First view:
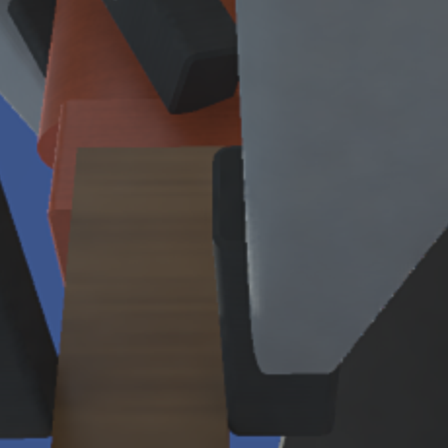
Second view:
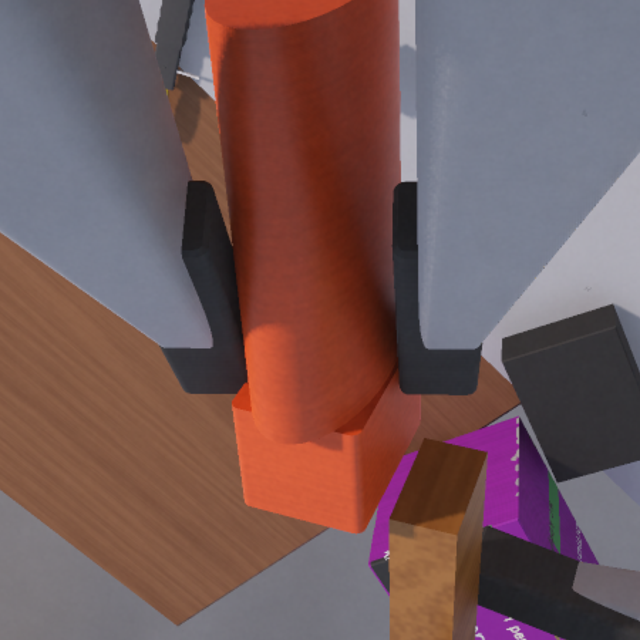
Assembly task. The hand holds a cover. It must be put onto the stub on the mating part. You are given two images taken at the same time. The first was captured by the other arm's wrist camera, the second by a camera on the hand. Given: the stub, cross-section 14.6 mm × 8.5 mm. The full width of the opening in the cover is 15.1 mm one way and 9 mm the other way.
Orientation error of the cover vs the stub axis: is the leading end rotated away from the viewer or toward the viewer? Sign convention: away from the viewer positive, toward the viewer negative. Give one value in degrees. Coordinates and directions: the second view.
-1

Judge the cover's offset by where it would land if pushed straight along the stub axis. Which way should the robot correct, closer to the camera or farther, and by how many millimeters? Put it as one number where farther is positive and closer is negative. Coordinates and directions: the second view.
-4 mm

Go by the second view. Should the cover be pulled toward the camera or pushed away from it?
pulled

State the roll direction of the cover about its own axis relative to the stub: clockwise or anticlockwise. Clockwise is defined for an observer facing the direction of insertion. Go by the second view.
Clockwise

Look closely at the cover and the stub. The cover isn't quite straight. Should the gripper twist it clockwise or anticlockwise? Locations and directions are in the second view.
anticlockwise

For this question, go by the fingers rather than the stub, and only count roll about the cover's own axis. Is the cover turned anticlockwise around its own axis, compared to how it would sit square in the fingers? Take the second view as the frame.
No

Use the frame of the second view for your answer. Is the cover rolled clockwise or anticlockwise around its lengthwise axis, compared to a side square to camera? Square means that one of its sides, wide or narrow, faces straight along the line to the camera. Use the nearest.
Clockwise

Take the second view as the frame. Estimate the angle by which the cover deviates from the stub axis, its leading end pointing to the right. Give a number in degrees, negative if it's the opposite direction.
1
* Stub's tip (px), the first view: (156, 176)
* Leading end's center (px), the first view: (160, 259)
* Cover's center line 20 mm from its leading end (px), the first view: (169, 122)
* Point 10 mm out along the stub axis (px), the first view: (159, 102)
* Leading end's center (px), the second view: (336, 460)
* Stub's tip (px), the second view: (439, 484)
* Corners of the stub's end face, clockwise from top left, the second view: (424, 437), (487, 452), (457, 535), (388, 519)
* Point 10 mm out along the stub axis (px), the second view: (441, 425)
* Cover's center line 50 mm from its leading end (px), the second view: (314, 96)
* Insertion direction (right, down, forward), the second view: [-0.02, 0.77, 0.63]
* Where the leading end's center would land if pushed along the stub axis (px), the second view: (336, 463)
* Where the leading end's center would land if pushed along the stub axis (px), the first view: (160, 262)
